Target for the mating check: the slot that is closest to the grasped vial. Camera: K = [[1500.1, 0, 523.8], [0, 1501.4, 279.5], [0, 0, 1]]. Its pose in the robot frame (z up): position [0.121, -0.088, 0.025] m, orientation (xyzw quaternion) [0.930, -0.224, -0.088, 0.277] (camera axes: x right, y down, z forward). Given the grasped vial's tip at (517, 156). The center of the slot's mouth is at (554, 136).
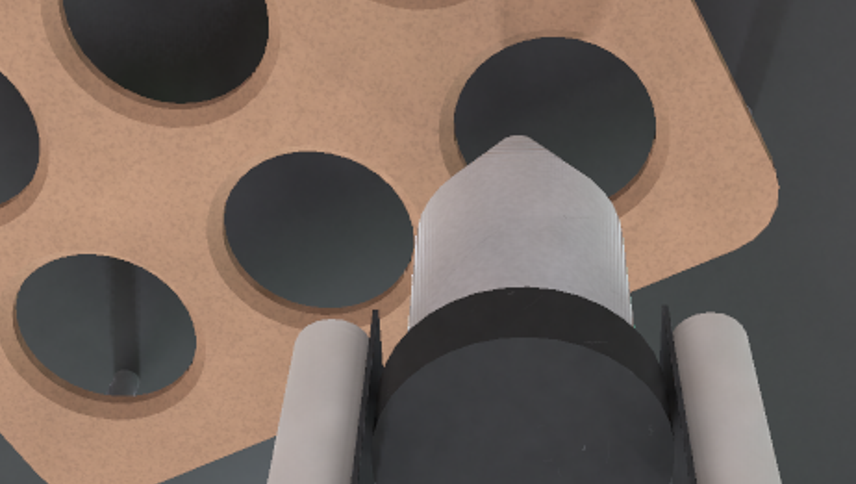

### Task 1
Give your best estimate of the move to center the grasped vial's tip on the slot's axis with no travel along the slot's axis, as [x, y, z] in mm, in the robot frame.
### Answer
[5.5, -0.8, 0.0]
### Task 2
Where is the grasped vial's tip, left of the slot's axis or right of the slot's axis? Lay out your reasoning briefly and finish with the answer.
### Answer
Tip at (517, 156), slot at (554, 136)
Gap along the axis ≈ 2.7 mm
Pushed straight in, it lands at (518, 147)
Its miss has a component of 34.8 px left
Scale that way ≈ 6.74 px/mm
Offset = 34.8 / 6.74 = 5.2 mm
Answer: Left
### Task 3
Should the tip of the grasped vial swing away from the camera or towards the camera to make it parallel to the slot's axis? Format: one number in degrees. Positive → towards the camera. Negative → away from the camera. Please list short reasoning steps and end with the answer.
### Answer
If it were straight, the grasped vial would be seen about 29° from end-on
It's seen about 29° from end-on
Its tail end leans 29 - 29 = 0°
Answer: 0
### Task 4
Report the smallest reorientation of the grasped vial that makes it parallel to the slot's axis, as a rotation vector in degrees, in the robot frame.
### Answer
[-1, -3, 0]
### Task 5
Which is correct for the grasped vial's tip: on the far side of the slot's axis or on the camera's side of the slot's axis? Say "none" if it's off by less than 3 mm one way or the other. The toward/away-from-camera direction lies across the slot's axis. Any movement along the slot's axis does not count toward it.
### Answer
none
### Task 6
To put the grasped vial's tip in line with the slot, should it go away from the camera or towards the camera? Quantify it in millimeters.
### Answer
2.2 mm towards
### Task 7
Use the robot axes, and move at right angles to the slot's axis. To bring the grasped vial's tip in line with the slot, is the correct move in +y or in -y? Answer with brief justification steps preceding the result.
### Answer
Move right ≈ 5.2 mm, along [0.86, -0.51, 0.00]
Move away from the camera ≈ -2.2 mm, along [-0.51, -0.86, 0.00]
y: 5.2 × -0.51 + -2.2 × -0.86 = -0.8 mm
Answer: -y
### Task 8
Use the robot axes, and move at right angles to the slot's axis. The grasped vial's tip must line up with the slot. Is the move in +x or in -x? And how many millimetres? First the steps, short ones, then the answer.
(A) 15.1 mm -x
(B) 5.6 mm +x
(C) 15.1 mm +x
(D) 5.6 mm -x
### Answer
Move right ≈ 5.2 mm, along [0.86, -0.51, 0.00]
Move away from the camera ≈ -2.2 mm, along [-0.51, -0.86, 0.00]
x: 5.2 × 0.86 + -2.2 × -0.51 = 5.6 mm
Answer: B
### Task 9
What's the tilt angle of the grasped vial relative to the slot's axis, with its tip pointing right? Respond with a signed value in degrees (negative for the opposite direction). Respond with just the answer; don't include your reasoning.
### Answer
-3
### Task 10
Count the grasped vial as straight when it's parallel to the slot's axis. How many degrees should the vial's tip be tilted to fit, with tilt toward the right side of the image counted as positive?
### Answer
3°
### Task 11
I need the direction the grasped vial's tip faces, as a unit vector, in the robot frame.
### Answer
[-0.05, 0.02, -1.00]
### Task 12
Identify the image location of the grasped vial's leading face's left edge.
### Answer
(494, 155)
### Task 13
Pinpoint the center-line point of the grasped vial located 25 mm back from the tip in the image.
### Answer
(519, 246)
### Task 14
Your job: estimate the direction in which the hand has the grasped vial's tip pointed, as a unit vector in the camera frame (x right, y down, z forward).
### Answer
[-0.01, -0.55, 0.83]
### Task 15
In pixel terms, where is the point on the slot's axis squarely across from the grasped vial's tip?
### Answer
(553, 145)
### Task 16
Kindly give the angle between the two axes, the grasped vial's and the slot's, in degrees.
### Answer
3
